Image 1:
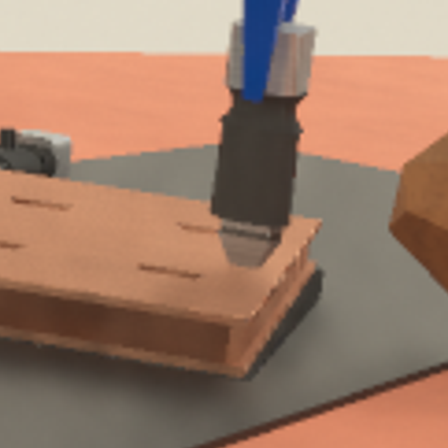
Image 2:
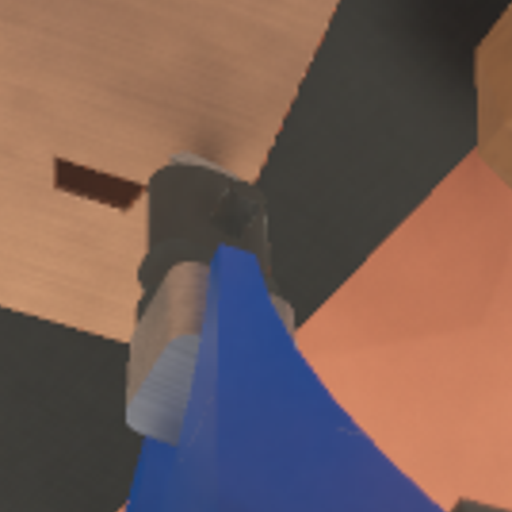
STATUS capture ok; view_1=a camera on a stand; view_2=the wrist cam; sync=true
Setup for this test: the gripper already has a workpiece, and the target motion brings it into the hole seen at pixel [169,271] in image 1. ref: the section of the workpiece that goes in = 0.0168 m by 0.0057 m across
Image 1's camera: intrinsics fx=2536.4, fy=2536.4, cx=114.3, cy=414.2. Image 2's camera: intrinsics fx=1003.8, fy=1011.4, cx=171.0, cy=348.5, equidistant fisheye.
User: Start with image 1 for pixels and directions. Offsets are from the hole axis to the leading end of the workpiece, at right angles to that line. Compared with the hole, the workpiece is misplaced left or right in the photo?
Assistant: Right
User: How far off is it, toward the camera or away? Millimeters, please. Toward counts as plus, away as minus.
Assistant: -9 mm
